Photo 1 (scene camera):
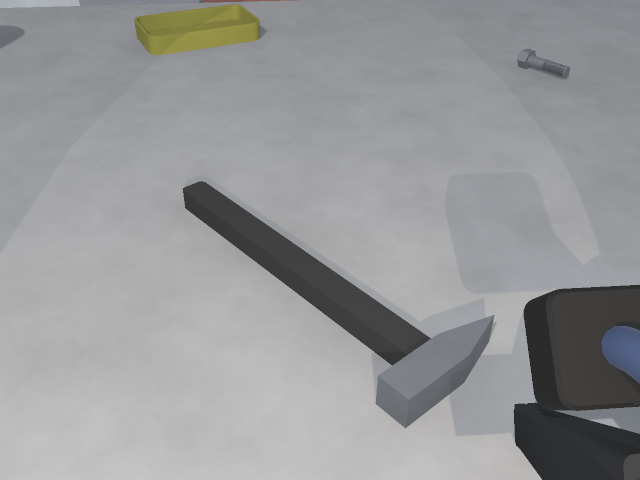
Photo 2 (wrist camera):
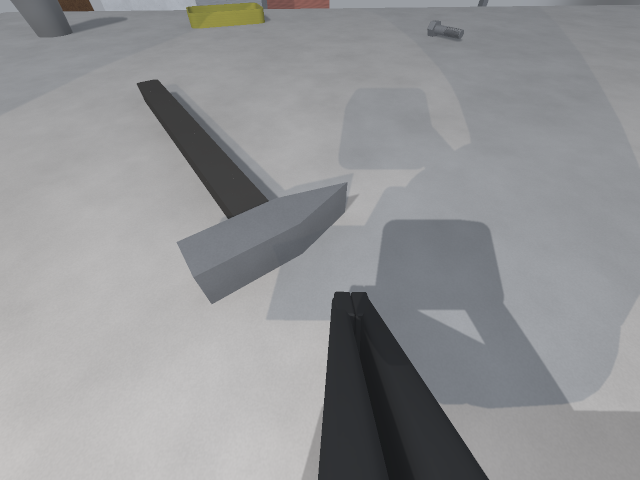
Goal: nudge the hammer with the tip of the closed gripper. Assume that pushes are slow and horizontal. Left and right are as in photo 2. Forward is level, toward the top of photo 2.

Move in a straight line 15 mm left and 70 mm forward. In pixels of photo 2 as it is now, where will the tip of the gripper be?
[312, 197]

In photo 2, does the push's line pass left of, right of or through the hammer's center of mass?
Right of it

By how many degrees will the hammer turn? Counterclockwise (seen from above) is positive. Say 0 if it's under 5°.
23
